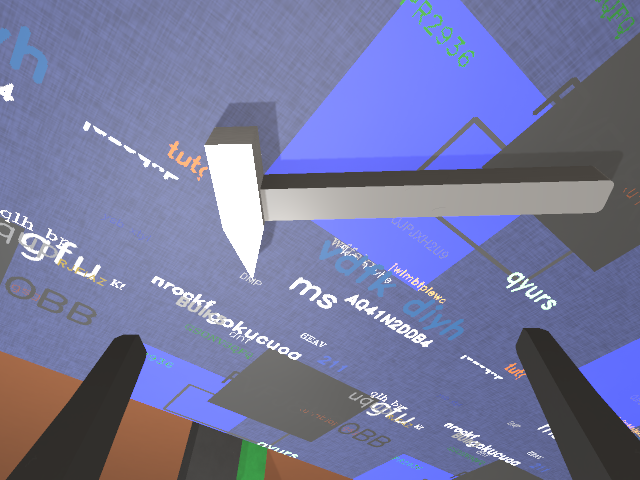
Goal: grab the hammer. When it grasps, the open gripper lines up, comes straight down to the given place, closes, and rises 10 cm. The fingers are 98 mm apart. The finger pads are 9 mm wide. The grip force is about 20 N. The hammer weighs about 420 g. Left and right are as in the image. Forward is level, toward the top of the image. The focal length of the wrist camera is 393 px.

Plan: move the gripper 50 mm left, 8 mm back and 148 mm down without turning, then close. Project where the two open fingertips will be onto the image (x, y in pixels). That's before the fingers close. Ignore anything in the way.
[152, 141] and [322, 137]

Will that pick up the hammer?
Yes.

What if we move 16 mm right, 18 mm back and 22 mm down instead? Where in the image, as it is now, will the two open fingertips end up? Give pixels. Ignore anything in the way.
[229, 322] and [524, 317]

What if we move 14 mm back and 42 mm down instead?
[194, 275] and [461, 270]

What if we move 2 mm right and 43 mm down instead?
[191, 243] and [473, 237]
